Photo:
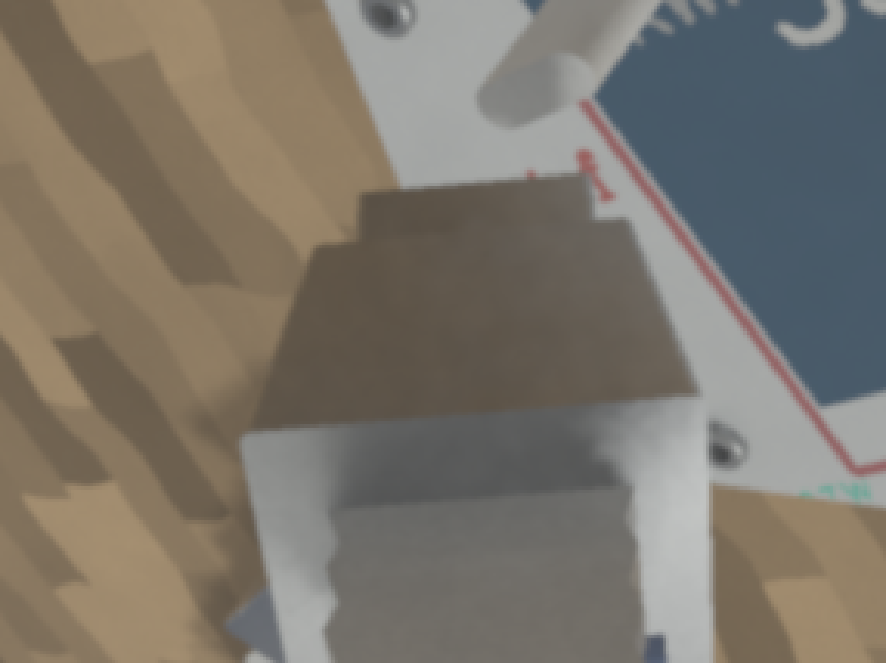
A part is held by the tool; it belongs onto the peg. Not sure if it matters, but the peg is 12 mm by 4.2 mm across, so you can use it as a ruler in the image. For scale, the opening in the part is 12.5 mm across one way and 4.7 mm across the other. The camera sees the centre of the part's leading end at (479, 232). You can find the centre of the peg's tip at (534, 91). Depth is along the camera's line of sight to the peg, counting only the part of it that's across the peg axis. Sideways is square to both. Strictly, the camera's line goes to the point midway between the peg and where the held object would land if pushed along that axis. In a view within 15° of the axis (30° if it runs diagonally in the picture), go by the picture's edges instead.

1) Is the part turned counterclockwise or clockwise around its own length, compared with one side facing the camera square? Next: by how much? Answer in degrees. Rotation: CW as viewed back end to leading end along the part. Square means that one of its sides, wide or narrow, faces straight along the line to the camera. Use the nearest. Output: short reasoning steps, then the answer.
Across its leading end, its midline runs from (364, 242) to (595, 221)
Square to the camera, that would run from (363, 235) to (595, 228)
So it's rolled about 4° counterclockwise
So: Counterclockwise, 4°
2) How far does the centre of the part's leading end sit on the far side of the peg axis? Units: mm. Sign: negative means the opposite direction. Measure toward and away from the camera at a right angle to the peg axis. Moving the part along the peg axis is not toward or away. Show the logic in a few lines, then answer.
Leading end at (479, 232), peg at (534, 91)
Gap along the axis ≈ 12.3 mm
Pushed straight on, it lands at (556, 126)
Its miss has a component of 14.0 px to the far side
Scale that way ≈ 9.16 px/mm
Offset = 14.0 / 9.16 = 1.5 mm
So: 1.5
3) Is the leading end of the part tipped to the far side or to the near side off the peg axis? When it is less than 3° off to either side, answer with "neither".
Far side
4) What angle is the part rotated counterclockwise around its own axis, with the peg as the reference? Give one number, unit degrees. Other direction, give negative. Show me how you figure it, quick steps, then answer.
Across its leading end, its midline runs from (364, 242) to (595, 221)
Matched to the peg, that would run from (393, 294) to (569, 166)
So it's rolled about 35° clockwise
So: -35
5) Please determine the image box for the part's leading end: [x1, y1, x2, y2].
[356, 168, 598, 292]
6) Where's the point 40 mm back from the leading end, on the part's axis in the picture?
(489, 621)
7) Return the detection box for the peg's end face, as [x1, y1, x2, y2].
[476, 52, 595, 128]
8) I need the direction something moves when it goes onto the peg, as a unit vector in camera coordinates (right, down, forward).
[0.48, -0.75, 0.45]
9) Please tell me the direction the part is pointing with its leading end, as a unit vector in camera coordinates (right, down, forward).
[0.00, -0.76, 0.65]
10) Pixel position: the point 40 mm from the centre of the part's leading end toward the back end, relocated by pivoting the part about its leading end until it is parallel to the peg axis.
(190, 624)
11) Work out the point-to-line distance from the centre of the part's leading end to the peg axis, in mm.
3.2 mm
